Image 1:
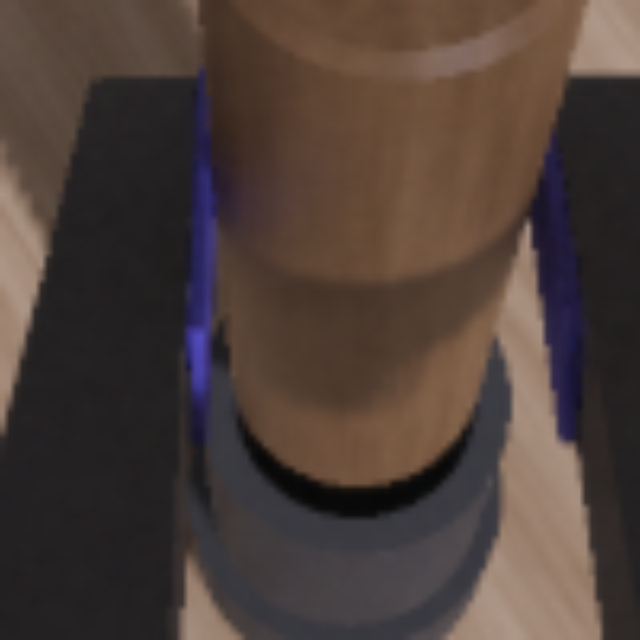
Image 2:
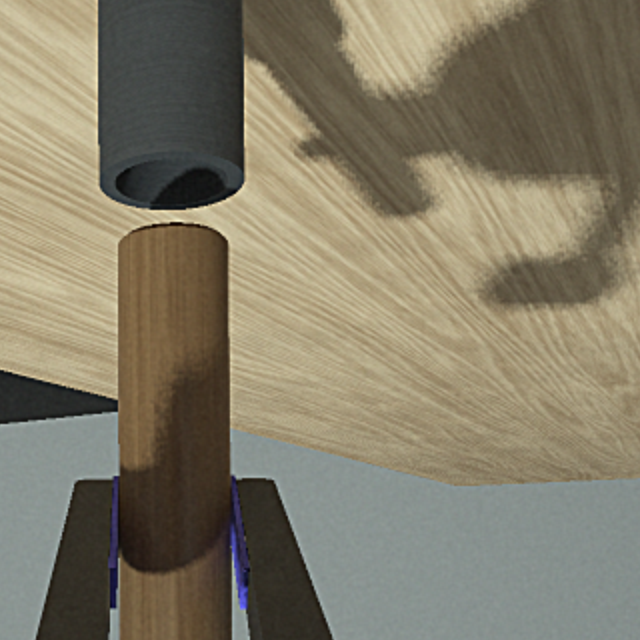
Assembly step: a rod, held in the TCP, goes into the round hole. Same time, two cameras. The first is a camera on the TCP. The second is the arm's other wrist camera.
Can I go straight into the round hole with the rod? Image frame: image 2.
Yes. It's lined up and straight, so guide it straight in.
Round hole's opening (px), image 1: x=355, y=398
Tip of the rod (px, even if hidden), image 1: x=355, y=366
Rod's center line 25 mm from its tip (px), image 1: x=364, y=267
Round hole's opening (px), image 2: x=171, y=183
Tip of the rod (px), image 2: x=172, y=240
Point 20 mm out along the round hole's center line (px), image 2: x=172, y=306
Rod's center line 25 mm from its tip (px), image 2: x=173, y=394
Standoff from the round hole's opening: 9.3 mm
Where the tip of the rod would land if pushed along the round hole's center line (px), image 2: x=172, y=183
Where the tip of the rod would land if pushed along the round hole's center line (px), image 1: x=352, y=396
